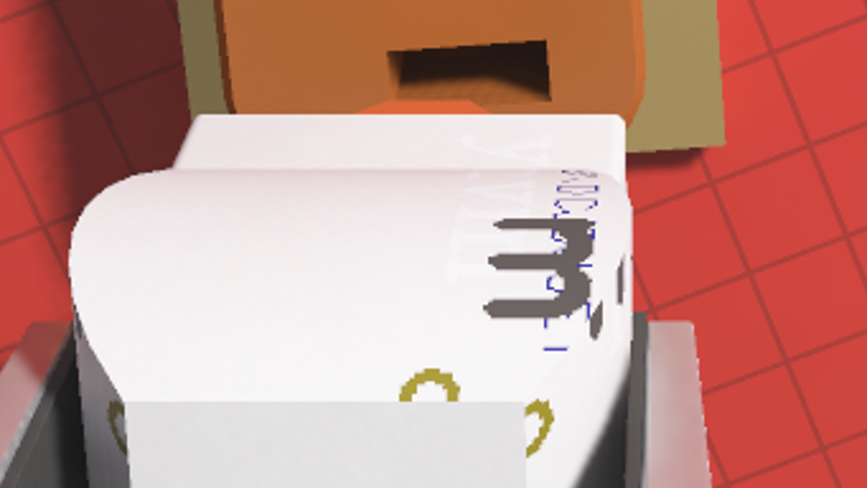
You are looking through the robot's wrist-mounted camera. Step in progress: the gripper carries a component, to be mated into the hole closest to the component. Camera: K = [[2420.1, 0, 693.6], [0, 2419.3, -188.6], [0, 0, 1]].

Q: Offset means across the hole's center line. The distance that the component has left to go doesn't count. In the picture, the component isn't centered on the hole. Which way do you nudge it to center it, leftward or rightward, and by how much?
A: Rightward, 3.1 mm
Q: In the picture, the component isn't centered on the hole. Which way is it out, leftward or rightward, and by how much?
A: Leftward, 3.1 mm
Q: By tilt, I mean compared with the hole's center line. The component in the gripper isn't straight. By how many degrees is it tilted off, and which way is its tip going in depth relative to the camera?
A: 5°, tip toward the camera
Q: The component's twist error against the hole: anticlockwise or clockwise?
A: The twist error is clockwise.
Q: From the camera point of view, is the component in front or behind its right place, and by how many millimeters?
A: Behind, 1.1 mm
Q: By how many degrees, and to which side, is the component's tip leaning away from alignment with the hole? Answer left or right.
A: 2 degrees, right
